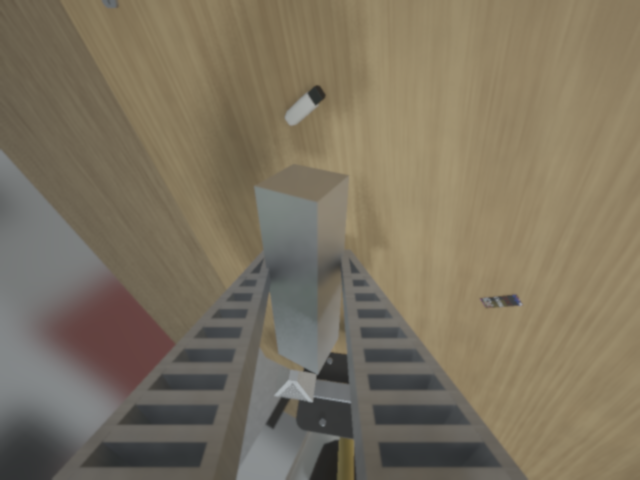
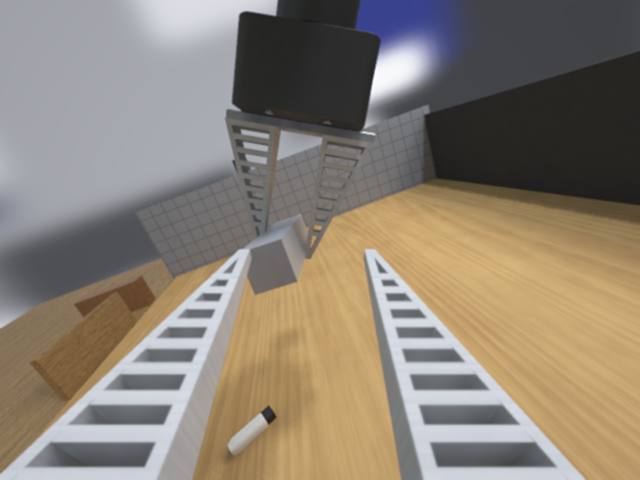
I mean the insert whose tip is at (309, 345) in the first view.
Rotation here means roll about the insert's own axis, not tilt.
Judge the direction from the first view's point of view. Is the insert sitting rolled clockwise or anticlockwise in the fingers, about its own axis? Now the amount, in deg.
clockwise, 28°
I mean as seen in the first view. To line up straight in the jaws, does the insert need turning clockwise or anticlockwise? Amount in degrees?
anticlockwise, 28°
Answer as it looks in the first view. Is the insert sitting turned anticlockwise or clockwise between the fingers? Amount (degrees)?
clockwise, 28°
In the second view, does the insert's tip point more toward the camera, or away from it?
toward
